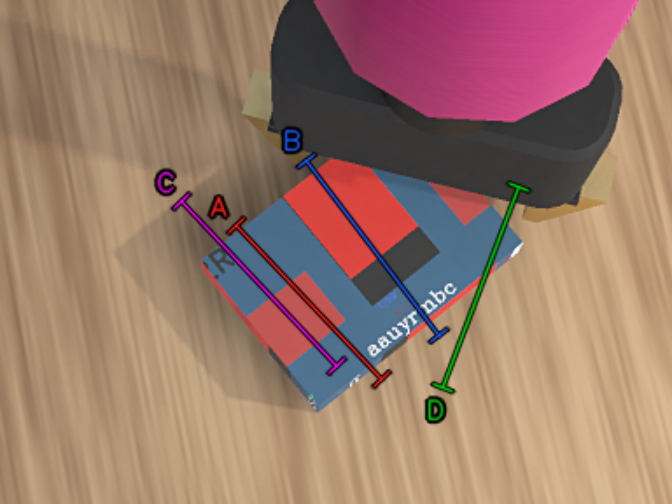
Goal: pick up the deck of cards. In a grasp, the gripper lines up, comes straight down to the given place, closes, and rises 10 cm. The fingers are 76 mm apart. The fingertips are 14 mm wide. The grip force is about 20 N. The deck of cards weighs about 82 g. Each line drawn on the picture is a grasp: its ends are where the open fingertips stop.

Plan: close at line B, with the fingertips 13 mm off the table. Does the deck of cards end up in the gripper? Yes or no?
Yes
